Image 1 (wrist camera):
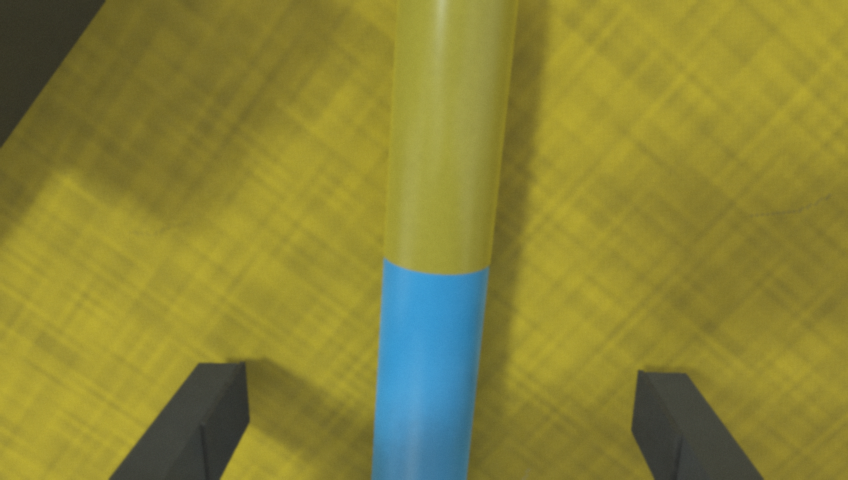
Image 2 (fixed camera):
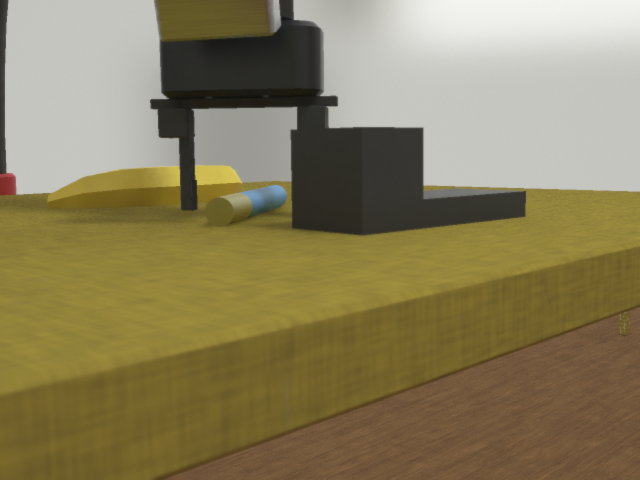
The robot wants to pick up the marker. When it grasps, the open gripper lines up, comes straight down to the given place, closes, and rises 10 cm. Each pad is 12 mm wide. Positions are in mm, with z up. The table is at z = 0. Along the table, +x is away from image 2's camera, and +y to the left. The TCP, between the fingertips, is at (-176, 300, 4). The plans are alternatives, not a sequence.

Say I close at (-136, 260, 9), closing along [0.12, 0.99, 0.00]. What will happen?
A finger hits the marker on the way in.

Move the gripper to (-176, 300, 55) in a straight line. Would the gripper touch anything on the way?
No.

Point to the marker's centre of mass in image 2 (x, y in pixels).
(251, 203)

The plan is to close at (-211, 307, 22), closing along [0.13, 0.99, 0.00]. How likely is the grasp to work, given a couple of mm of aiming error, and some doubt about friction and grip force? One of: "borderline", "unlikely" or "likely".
unlikely

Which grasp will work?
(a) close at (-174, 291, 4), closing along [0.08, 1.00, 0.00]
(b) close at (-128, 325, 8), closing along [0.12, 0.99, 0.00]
(a)

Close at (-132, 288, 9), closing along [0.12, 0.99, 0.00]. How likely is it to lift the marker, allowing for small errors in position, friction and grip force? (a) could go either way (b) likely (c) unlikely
a

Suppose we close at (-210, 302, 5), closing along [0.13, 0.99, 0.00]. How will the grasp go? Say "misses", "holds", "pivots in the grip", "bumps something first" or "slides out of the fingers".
holds

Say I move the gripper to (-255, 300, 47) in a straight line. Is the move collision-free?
No.

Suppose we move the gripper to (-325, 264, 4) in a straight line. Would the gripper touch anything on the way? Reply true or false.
true
